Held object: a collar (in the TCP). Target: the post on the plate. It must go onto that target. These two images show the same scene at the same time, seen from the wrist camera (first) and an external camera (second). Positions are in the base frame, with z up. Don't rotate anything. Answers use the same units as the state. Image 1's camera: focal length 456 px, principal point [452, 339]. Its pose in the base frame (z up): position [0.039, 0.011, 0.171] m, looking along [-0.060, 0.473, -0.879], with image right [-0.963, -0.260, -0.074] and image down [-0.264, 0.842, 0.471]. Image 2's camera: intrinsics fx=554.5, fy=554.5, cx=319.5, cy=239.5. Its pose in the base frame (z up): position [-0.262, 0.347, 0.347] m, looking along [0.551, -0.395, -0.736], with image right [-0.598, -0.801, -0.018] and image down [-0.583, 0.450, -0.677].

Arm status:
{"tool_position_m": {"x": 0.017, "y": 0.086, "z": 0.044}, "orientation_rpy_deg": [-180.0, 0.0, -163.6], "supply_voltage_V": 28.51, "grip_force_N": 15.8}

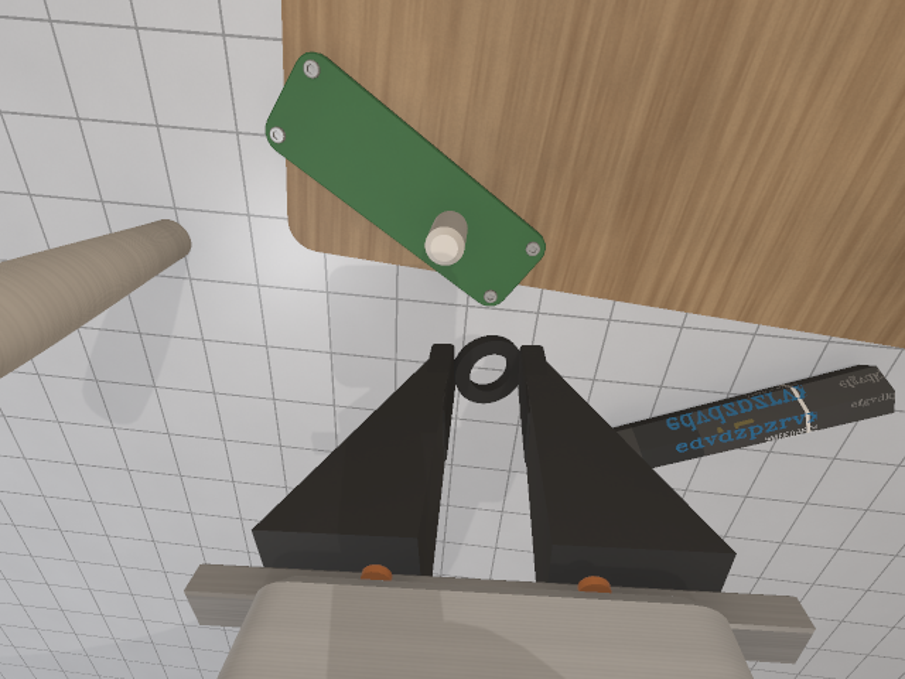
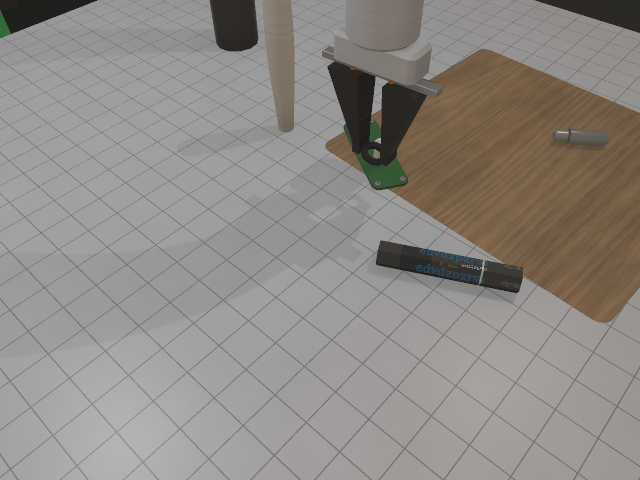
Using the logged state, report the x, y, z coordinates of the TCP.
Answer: {"x": 0.017, "y": 0.086, "z": 0.044}
